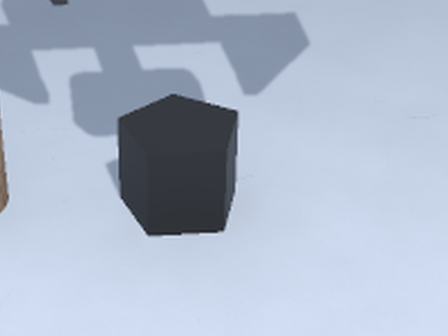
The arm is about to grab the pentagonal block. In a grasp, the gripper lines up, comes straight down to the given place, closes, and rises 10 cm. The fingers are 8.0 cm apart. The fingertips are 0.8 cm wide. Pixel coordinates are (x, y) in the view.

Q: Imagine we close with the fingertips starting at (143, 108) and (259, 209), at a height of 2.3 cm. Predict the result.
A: It's held firmly, and lifts cleanly.
